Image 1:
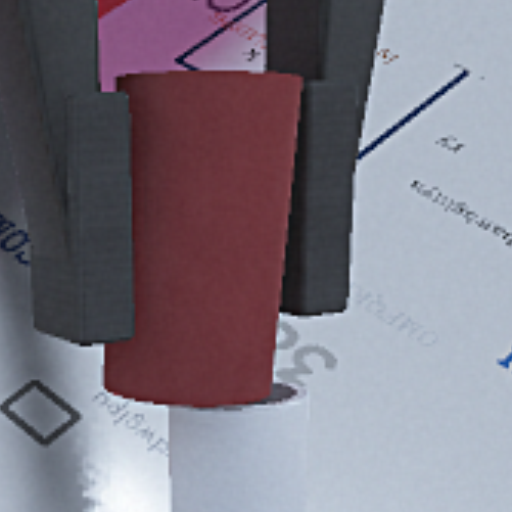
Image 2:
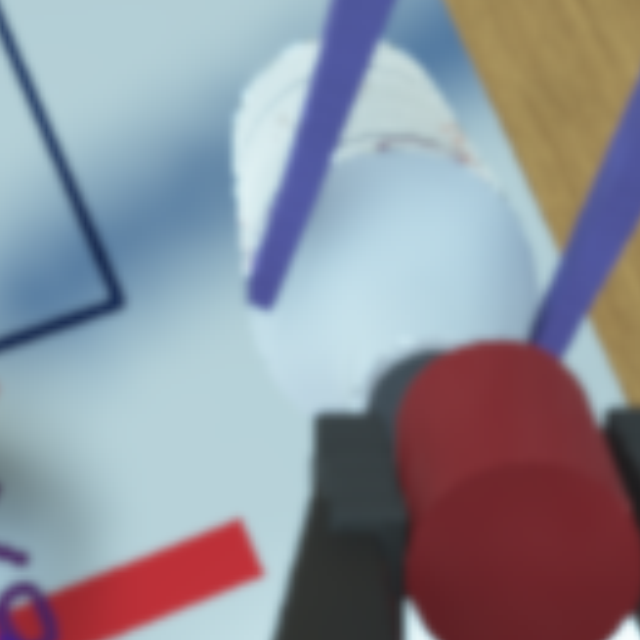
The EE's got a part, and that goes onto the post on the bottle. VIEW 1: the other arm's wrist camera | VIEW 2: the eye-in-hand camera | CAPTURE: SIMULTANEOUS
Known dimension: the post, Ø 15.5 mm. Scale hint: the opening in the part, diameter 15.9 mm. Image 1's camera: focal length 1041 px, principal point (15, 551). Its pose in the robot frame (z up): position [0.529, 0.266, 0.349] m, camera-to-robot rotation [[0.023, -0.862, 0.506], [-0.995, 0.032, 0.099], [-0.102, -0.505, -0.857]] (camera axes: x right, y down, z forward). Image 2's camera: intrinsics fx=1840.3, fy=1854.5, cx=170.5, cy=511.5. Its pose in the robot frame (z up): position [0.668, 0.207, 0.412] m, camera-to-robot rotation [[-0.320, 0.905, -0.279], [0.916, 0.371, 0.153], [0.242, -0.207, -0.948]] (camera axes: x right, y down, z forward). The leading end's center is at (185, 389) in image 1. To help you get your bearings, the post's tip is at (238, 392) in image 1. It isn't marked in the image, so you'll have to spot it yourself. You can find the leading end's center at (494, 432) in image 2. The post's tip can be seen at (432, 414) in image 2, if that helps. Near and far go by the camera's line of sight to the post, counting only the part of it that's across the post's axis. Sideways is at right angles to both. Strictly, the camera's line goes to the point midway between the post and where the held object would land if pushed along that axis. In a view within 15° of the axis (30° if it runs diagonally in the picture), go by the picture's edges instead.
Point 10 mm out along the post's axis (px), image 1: (239, 301)
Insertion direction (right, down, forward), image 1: [0.07, 0.93, 0.36]
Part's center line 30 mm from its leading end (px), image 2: (522, 564)
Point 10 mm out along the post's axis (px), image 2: (446, 453)
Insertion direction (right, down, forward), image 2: [0.01, -0.40, 0.92]
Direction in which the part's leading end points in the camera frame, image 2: [0.09, -0.38, 0.92]
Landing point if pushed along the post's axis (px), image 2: (492, 429)
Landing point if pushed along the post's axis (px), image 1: (185, 397)
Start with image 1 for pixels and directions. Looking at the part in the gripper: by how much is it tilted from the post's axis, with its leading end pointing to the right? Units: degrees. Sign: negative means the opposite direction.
-4
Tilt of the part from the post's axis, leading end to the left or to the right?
Left
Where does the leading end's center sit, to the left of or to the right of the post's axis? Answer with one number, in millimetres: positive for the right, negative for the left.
-5.8
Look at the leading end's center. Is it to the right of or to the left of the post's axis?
Left
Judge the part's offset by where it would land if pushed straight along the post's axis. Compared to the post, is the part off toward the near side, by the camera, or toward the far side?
Toward the near side, 1.5 mm.
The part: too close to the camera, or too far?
Too close
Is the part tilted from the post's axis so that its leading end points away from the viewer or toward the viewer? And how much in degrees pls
Toward, 1°
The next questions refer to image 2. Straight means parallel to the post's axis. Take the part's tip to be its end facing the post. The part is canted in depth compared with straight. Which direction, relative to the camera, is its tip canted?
Away from the camera
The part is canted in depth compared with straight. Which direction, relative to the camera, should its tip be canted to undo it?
Toward the camera
